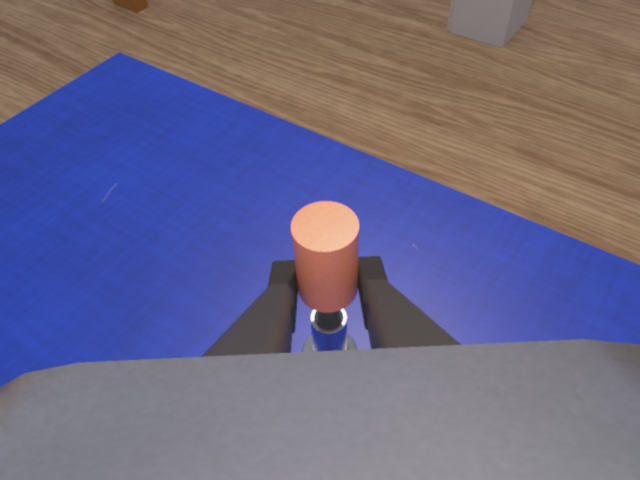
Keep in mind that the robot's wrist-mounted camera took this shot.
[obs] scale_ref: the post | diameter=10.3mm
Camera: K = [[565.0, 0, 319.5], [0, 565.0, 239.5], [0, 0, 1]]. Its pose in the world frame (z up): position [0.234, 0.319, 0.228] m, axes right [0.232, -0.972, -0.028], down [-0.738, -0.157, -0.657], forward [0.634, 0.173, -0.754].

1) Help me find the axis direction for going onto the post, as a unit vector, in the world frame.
[0.00, 0.00, -1.00]
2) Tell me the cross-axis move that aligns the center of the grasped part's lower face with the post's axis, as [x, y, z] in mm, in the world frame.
[0.2, 0.1, 0.0]
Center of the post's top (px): [328, 317]
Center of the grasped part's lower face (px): [327, 288]
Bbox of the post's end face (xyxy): [310, 302, 346, 332]
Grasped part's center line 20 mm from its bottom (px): [325, 237]
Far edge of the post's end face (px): [328, 302]
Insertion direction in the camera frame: [0.03, 0.66, 0.75]
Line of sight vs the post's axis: 33°
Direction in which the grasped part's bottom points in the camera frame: [0.04, 0.65, 0.76]
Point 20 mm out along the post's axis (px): [327, 273]
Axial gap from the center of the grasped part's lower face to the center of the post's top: 14.1 mm
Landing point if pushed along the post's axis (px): [328, 317]
